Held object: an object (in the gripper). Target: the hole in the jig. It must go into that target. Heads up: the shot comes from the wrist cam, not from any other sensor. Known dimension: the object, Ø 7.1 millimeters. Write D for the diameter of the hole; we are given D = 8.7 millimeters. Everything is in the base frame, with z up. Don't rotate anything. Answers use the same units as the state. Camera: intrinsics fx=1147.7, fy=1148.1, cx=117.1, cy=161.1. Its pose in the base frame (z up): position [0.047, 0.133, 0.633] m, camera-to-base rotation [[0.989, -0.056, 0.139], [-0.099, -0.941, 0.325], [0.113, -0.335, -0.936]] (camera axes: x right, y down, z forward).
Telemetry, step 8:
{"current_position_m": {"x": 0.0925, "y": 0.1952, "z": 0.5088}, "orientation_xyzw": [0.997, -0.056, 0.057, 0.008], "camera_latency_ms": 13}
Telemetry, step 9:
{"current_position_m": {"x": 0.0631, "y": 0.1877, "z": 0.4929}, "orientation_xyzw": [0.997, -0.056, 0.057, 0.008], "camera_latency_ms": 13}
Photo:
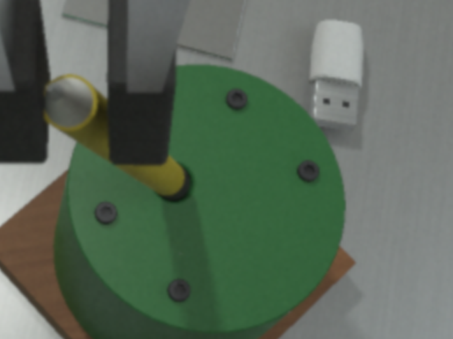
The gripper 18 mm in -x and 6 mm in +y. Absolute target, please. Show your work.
Now at {"x": 0.0631, "y": 0.1877, "z": 0.4929}
Move by {"x": -0.0180, "y": 0.0060, "z": 0.0000}
x: 0.0631 - 0.0180 = 0.0451
y: 0.1877 + 0.0060 = 0.1937
z: 0.4929 + 0.0000 = 0.4929
Answer: {"x": 0.0451, "y": 0.1937, "z": 0.4929}
